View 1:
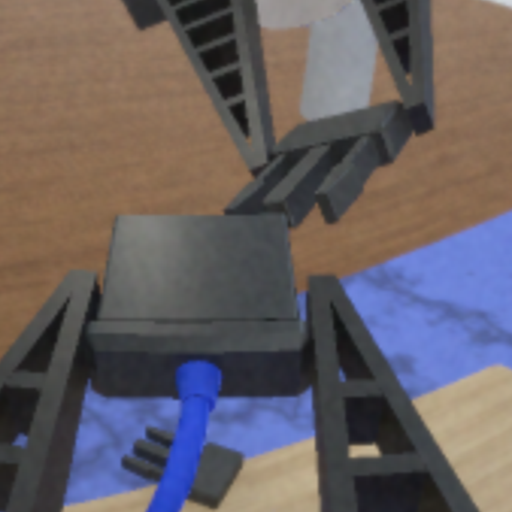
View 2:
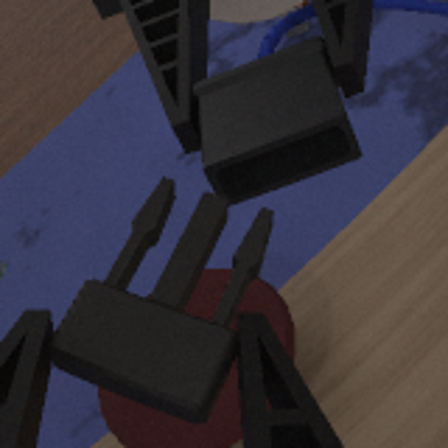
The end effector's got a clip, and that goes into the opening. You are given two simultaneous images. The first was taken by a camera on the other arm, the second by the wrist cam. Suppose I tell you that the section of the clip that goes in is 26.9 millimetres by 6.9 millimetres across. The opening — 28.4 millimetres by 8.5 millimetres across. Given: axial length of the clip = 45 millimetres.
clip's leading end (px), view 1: [278, 216]
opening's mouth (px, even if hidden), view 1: [201, 240]
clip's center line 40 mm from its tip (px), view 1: [347, 136]
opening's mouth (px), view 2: [283, 163]
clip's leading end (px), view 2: [217, 203]
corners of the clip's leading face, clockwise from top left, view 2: [162, 176], [274, 210], [272, 229], [164, 195]
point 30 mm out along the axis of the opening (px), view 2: [304, 260]
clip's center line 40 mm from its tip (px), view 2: [134, 369]
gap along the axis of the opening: 6 mm
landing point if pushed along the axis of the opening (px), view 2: [215, 184]
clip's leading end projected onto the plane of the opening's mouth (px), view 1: [280, 235]
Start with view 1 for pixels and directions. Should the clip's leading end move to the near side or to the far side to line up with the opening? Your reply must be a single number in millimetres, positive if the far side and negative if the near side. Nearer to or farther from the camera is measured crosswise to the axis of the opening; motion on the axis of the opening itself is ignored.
0
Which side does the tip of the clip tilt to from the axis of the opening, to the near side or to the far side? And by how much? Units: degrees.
near side, 6°
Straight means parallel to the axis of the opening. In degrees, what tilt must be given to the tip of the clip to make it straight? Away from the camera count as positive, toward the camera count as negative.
+6°
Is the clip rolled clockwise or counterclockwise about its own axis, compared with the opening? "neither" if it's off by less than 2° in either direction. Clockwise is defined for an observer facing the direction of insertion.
clockwise
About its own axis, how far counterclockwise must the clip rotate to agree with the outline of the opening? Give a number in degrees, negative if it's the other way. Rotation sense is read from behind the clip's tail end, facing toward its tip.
+25
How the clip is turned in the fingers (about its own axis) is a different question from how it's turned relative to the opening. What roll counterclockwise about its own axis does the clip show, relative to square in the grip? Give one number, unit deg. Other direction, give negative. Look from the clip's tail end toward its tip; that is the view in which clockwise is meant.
+2
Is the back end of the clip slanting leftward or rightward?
It slants rightward.
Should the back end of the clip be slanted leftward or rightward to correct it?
It should be slanted leftward.
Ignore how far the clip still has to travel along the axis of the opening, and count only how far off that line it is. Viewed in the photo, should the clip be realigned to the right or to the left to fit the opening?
Left
